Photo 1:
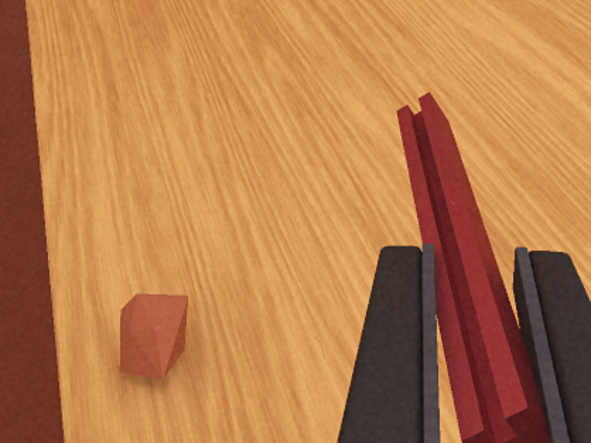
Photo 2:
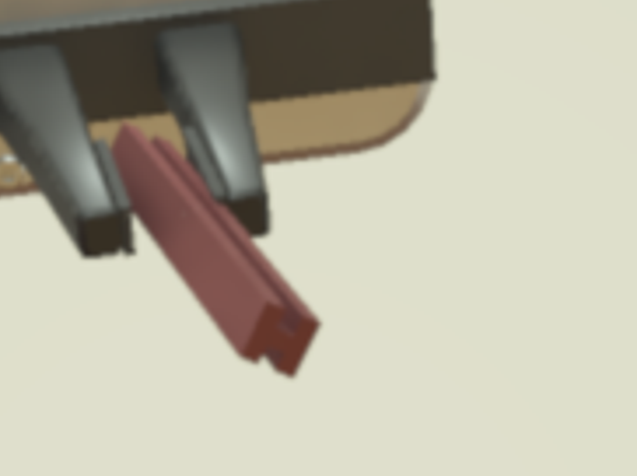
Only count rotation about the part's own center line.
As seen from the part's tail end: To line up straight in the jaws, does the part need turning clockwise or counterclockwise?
Clockwise
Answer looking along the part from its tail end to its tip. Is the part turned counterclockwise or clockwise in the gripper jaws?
Counterclockwise
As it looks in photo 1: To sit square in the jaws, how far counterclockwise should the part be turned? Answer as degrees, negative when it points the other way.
-31
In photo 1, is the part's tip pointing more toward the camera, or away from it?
Away
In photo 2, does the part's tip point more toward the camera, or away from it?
Toward
